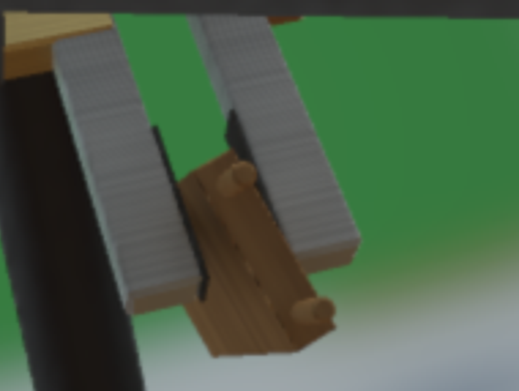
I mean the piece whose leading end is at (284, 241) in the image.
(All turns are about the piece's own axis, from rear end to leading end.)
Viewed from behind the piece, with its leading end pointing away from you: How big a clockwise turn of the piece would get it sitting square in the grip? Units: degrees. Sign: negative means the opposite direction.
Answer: -17
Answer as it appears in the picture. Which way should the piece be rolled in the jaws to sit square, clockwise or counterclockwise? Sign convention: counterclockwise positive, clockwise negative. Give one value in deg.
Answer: -17
